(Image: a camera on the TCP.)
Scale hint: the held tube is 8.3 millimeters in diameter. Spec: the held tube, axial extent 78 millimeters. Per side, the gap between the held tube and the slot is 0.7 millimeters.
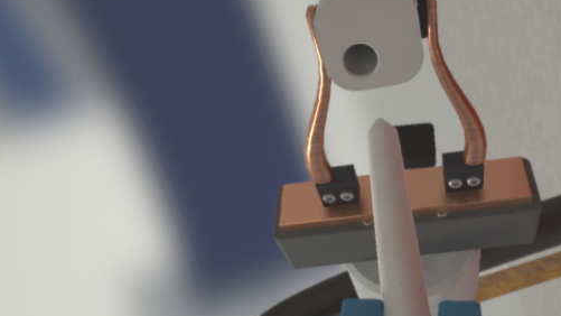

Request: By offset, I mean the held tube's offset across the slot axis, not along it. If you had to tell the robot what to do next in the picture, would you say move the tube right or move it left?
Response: I'd say move it left.
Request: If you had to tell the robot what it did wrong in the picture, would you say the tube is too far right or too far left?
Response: I'd say it's too far right.
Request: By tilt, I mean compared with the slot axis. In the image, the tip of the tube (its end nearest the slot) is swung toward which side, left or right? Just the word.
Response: left
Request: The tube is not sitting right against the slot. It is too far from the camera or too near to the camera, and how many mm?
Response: Too far from the camera, by 8.9 mm.
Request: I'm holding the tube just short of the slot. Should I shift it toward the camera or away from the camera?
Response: I should shift it toward the camera.
